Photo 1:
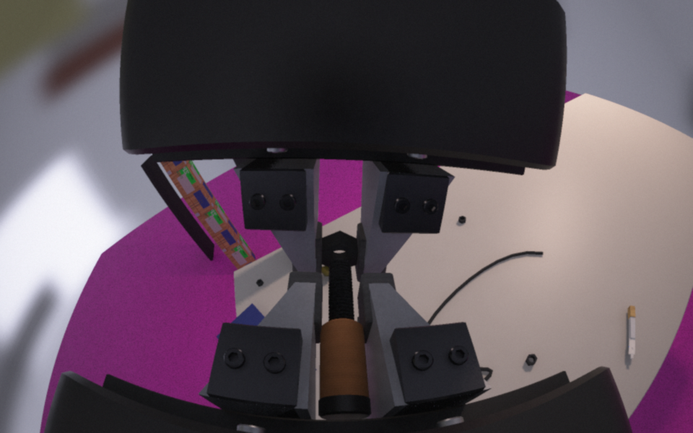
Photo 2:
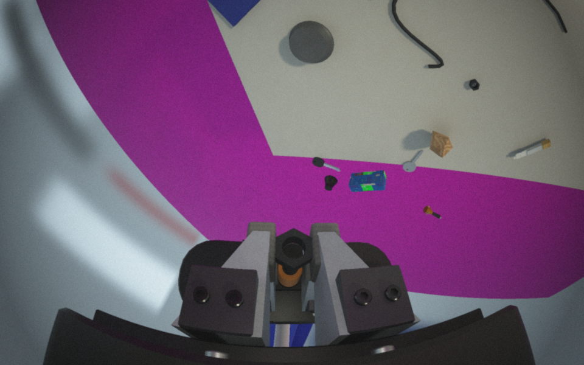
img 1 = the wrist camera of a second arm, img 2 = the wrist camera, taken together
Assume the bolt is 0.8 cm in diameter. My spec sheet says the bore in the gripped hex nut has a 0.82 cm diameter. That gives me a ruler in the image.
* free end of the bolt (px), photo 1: [339, 265]

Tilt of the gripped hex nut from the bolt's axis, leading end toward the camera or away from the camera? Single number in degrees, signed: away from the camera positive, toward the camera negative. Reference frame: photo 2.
0
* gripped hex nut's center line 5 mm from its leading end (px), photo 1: [339, 248]
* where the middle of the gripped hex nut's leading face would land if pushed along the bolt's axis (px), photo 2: [292, 255]
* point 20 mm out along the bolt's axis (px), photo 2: [296, 233]
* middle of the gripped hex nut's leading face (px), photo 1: [339, 258]
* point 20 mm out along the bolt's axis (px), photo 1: [339, 228]
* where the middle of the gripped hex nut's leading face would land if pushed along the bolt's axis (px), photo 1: [339, 263]
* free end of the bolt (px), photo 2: [292, 253]
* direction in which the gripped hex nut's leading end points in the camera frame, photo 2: [-0.05, 0.58, 0.82]
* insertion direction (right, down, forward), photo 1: [0.04, 0.61, -0.79]
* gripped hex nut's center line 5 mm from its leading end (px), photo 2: [293, 248]
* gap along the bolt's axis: 3 mm
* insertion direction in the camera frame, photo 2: [-0.05, 0.58, 0.82]
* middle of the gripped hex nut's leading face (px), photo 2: [292, 253]

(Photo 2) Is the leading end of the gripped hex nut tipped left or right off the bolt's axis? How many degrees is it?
0 degrees

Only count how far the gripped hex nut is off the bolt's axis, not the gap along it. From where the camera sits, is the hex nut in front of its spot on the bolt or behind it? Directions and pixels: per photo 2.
in front

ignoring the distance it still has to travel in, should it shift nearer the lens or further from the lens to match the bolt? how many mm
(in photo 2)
further from the lens, 1 mm
